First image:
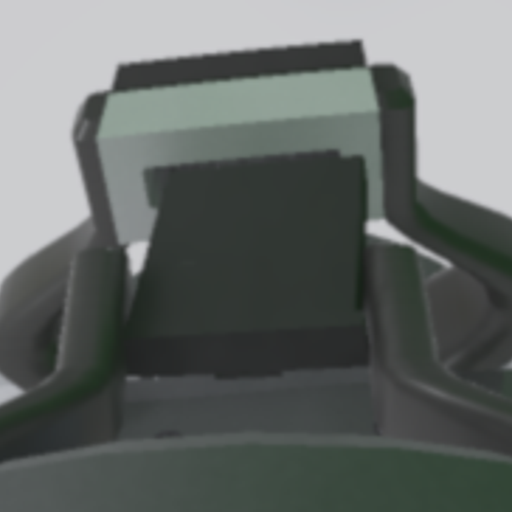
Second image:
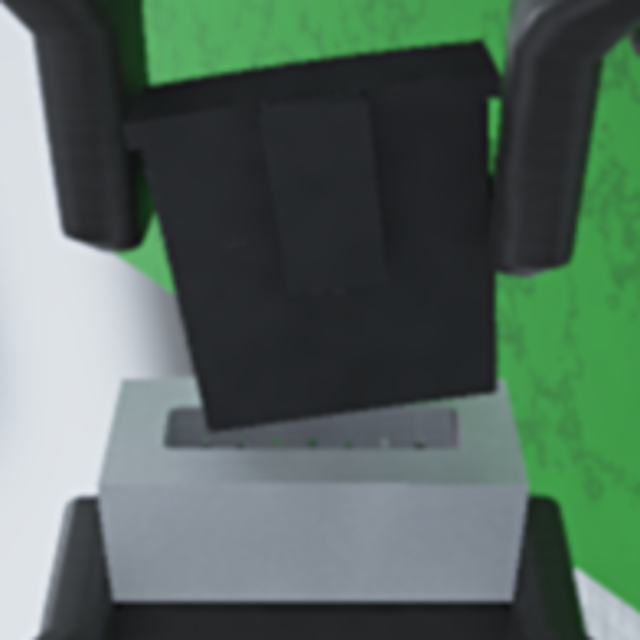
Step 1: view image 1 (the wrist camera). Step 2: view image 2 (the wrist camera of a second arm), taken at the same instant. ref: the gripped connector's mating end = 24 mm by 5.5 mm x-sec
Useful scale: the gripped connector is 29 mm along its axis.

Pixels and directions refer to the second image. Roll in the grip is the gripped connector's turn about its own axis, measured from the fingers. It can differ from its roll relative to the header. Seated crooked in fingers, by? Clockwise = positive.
-10.3°
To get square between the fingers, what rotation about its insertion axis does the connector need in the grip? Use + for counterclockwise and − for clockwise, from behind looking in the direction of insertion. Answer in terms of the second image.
-10.3°
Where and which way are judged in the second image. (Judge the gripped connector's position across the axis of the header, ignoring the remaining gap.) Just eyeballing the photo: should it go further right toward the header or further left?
It should go further left.
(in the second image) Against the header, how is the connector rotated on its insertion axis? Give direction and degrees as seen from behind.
Anticlockwise 4.0°
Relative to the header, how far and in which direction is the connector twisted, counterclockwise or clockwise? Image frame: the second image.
It's twisted 4.0° counterclockwise.
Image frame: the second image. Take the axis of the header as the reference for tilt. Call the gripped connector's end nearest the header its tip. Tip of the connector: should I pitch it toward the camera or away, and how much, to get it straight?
Toward, 6.6°
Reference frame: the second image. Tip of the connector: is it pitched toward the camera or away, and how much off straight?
Away, 6.6°
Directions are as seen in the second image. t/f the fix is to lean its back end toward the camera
false
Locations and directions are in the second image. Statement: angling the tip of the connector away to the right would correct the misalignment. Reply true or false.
false
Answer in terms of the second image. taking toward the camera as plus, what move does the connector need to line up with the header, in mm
+1 mm
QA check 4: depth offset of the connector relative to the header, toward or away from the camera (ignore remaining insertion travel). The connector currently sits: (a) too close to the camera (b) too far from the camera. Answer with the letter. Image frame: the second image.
b
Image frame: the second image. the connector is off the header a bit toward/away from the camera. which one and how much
away, 1 mm
